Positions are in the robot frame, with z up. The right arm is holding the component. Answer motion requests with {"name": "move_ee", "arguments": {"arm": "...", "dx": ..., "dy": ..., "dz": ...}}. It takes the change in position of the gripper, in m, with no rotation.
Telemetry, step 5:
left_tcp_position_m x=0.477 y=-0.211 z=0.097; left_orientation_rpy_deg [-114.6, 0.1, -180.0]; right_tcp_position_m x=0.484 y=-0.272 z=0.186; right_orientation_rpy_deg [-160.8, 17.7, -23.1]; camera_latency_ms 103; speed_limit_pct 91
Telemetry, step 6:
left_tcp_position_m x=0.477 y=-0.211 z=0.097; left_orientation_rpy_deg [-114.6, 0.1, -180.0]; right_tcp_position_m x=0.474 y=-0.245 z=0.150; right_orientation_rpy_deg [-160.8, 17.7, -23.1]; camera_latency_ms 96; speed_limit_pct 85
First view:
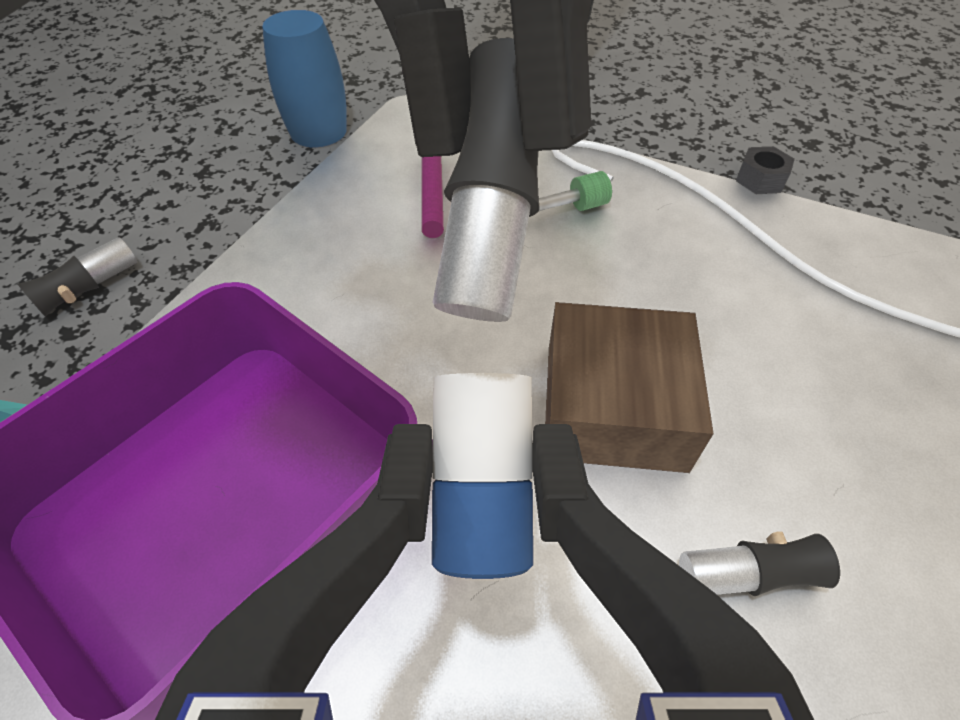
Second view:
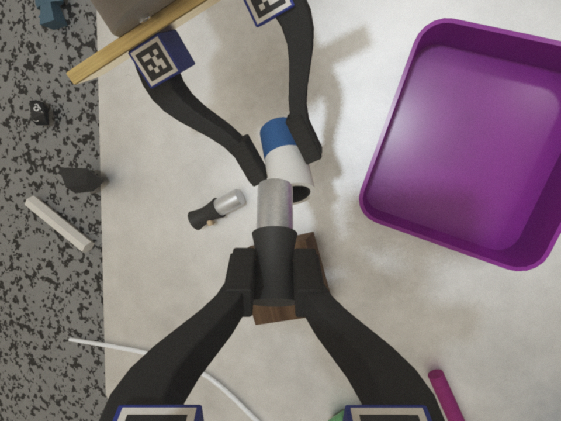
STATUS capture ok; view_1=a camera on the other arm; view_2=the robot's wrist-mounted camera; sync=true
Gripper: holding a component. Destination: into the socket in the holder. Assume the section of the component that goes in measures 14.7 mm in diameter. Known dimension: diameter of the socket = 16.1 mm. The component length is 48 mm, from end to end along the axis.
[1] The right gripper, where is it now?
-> x=0.474 y=-0.245 z=0.150
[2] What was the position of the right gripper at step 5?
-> x=0.484 y=-0.272 z=0.186
